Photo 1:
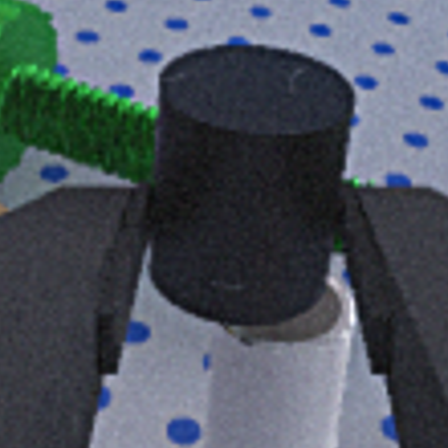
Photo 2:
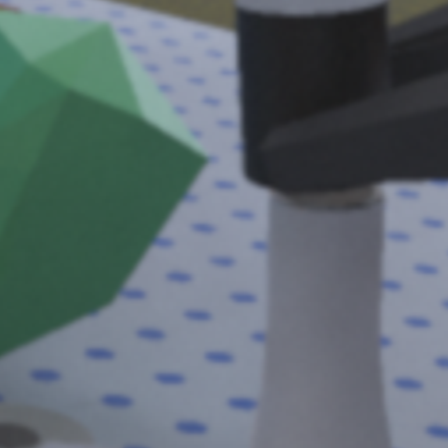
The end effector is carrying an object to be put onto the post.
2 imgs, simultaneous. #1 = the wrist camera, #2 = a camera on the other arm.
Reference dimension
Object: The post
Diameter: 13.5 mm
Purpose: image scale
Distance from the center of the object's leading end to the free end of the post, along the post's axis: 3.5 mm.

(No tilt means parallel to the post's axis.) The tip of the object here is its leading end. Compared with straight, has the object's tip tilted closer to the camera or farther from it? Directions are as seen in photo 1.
Closer to the camera.
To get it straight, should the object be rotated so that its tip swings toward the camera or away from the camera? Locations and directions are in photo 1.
Away from the camera
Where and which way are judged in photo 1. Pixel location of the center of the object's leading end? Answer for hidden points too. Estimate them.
(237, 272)
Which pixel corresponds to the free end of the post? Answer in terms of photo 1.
(284, 303)
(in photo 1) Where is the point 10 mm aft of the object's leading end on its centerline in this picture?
(247, 180)
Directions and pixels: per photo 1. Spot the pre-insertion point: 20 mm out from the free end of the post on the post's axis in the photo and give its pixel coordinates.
(303, 125)
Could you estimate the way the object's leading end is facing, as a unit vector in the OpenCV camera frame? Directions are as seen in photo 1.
[-0.09, 0.86, 0.50]
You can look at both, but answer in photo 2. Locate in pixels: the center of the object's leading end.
(318, 173)
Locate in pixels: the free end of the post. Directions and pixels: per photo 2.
(326, 190)
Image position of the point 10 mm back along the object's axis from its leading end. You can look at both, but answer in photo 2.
(314, 83)
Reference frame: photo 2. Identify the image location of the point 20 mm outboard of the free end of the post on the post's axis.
(331, 15)
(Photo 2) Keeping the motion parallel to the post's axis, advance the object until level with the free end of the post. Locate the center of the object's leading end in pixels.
(317, 202)
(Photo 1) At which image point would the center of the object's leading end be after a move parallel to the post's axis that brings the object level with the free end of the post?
(235, 300)
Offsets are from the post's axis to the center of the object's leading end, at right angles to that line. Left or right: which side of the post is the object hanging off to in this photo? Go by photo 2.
left
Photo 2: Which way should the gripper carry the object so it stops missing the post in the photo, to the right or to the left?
It should carry it to the right.
